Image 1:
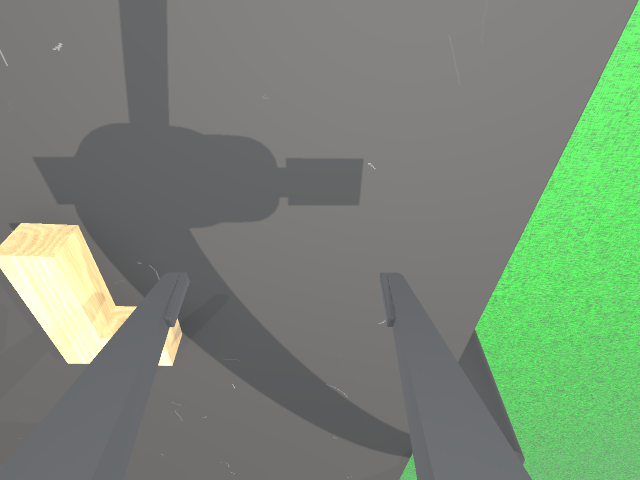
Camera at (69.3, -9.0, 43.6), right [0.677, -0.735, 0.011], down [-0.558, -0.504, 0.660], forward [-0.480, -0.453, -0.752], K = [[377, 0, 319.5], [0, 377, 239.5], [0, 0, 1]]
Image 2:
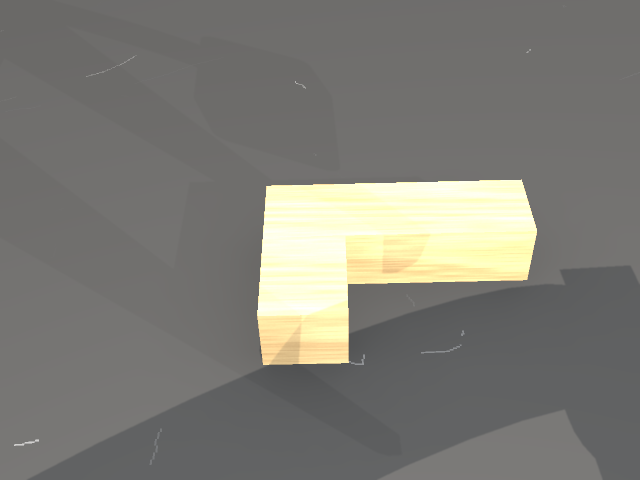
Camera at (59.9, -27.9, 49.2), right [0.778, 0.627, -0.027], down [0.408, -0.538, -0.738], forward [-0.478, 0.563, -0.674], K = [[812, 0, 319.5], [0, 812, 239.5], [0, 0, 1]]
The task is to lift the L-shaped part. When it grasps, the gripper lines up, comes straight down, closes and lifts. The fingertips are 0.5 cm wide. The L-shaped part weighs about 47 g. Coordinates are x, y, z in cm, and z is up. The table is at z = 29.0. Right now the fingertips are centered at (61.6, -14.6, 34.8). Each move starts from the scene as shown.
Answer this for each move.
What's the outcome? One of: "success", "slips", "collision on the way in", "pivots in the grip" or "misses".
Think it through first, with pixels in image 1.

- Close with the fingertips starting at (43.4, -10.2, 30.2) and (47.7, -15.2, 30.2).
Open fingertips: (44, 341) and (152, 342)
Their height above the table: 1.2 cm
Way in: a finger hits the L-shaped part at (149, 354).
Answer: collision on the way in

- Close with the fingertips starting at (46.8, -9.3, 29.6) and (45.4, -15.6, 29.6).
Open fingertips: (53, 299) and (146, 351)
Their height above the table: 0.6 cm
Way in: clear.
The fingers overlap it by 1.7 cm from their tips.
They meet a corner or a slope.
That's too steep for friction to hold.
Answer: slips

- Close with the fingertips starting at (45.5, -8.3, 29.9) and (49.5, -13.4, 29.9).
Open fingertips: (23, 308) and (140, 312)
Their height above the table: 0.9 cm
Way in: clear.
The fingers overlap it by 1.3 cm from their tips.
Width at the pads: 2.6 cm
Once gripped, the pads press on it head-on.
Weight: about 47 g
Center of mass: (93, 311), 0.9 cm horizontally from the middle of where it's gripped
The pads can hold that.
Answer: success

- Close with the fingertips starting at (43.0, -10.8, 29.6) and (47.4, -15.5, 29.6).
Open fingertips: (56, 339) and (159, 338)
Their height above the table: 0.6 cm
Way in: a finger hits the L-shaped part at (152, 359).
Answer: collision on the way in

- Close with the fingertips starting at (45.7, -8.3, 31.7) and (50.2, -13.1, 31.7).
Open fingertips: (6, 332) and (129, 330)
Their height above the table: 2.7 cm
Way in: clear.
Between the pads: nothing. They close 0.4 cm short of it.
Answer: misses
